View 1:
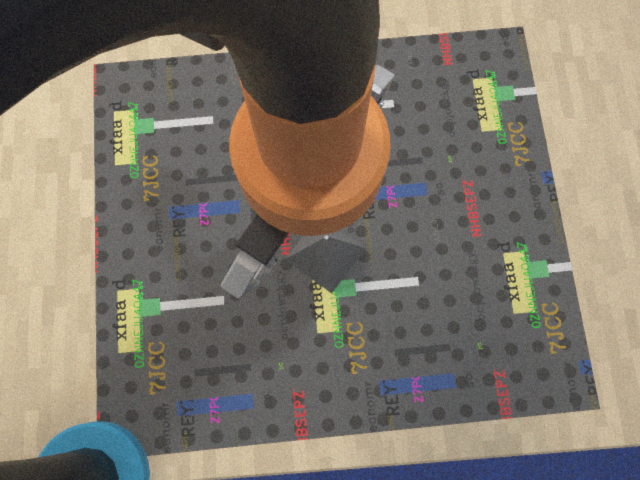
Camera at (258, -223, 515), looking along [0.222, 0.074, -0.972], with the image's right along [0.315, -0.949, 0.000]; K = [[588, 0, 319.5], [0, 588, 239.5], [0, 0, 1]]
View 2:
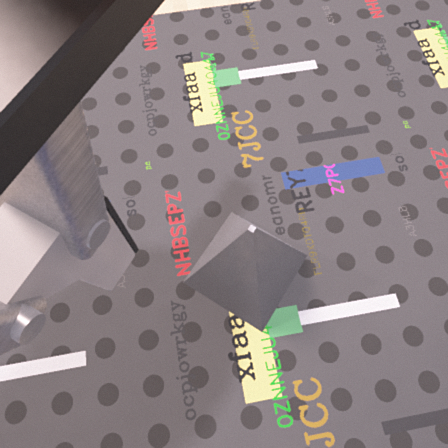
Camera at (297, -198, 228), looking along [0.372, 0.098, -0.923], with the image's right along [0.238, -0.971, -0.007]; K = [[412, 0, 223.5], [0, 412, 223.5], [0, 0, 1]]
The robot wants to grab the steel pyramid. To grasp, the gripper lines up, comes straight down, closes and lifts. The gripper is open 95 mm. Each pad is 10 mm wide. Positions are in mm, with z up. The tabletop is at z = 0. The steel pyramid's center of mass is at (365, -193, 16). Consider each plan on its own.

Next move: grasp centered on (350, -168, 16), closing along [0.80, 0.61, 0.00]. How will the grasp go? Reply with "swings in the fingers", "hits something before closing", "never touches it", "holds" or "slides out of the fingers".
slides out of the fingers

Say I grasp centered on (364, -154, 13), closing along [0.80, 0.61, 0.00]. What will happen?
A finger catches its edge, and pushes it aside.

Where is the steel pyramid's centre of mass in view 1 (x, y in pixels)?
(325, 249)
